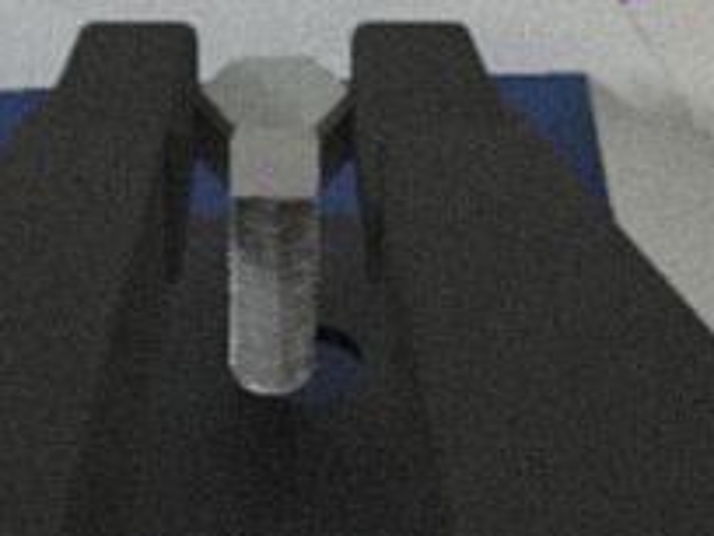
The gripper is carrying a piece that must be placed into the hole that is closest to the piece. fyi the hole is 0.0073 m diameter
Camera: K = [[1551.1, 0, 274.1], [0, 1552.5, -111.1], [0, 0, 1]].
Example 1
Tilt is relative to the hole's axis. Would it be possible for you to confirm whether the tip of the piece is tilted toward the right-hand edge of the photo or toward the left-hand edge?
It is tilted toward the left-hand edge.
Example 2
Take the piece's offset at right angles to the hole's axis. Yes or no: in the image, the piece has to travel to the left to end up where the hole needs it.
No
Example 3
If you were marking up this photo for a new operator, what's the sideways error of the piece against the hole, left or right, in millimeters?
Left, 2.8 mm
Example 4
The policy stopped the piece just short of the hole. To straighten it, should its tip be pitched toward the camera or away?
Its tip should be pitched away from the camera.
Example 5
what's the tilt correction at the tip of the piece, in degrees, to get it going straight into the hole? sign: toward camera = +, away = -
-3°
